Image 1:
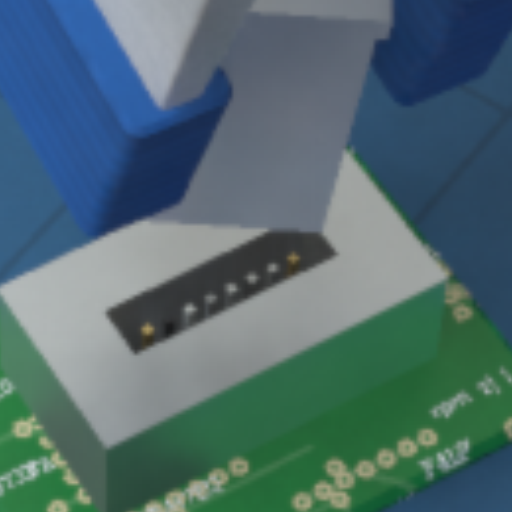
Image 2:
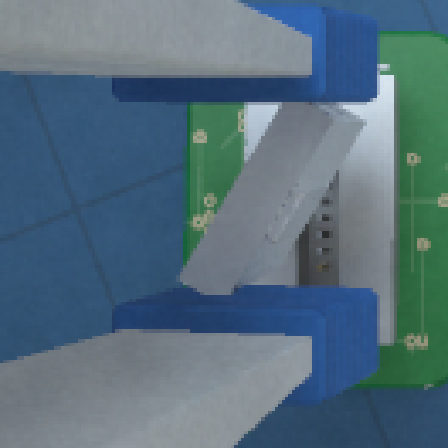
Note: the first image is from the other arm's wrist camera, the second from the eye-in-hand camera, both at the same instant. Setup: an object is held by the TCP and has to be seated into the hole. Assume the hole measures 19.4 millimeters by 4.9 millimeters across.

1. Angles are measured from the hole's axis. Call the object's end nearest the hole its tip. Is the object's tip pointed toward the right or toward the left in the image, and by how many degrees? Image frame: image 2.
Toward the right, 3.3°

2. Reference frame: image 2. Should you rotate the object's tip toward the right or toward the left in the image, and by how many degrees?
Toward the left, 3.3°

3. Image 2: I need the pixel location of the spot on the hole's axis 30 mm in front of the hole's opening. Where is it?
[285, 202]

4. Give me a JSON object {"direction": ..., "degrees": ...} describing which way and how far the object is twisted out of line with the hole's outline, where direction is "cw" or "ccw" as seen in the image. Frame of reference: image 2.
{"direction": "cw", "degrees": 30.9}

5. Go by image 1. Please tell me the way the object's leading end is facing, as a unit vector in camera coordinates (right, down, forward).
[-0.07, 0.57, 0.82]

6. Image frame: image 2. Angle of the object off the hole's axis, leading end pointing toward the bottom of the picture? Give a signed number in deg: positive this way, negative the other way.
-5.1

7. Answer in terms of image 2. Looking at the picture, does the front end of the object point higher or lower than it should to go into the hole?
higher

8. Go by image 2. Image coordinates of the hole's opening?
[318, 208]

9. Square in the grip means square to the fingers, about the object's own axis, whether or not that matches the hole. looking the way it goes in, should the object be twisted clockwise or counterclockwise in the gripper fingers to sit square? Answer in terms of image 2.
counterclockwise

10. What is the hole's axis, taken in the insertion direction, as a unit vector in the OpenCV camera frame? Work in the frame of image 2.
[-0.01, 0.09, 1.00]

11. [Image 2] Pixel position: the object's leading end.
[306, 184]

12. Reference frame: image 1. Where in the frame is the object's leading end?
[199, 203]

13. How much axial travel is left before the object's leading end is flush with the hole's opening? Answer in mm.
12.8 mm

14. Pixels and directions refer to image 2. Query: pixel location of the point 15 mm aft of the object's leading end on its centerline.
[280, 191]

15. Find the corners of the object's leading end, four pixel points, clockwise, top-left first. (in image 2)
[332, 100], [367, 121], [280, 267], [245, 246]

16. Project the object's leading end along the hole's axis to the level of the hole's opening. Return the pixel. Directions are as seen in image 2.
[318, 188]

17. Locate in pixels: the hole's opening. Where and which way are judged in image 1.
[221, 282]

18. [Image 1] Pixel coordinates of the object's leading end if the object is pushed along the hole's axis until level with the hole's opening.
[196, 295]

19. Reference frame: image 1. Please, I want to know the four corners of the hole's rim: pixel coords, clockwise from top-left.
[103, 311], [305, 212], [338, 254], [134, 355]

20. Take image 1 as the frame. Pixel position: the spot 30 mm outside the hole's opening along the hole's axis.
[233, 52]

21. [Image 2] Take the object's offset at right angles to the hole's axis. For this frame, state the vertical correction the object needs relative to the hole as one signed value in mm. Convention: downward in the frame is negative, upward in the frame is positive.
-2.5 mm

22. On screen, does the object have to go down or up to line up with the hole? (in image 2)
Down

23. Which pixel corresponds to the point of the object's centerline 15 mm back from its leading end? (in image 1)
[225, 86]
